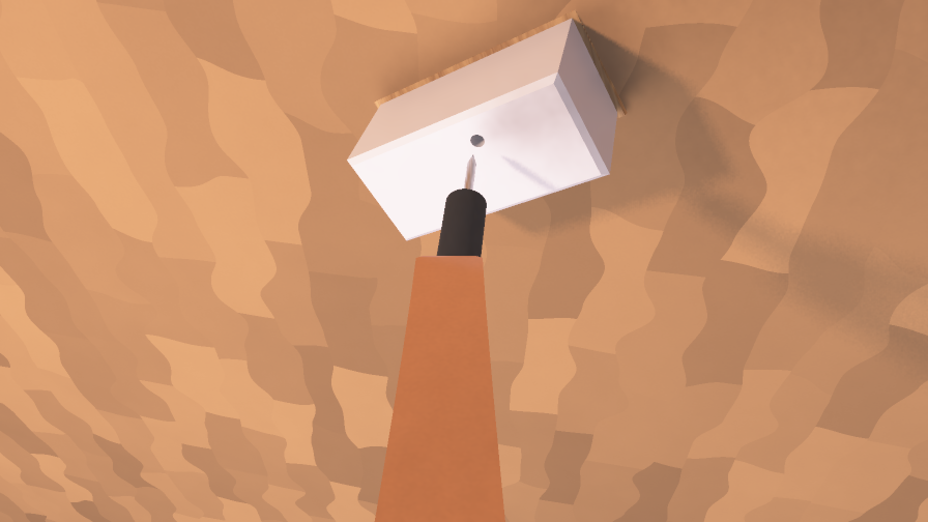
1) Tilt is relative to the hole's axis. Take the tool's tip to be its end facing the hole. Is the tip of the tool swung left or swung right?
It's swung left.

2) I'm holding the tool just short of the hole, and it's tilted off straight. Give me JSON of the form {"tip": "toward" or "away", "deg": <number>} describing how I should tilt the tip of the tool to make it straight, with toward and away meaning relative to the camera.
{"tip": "away", "deg": 3.8}
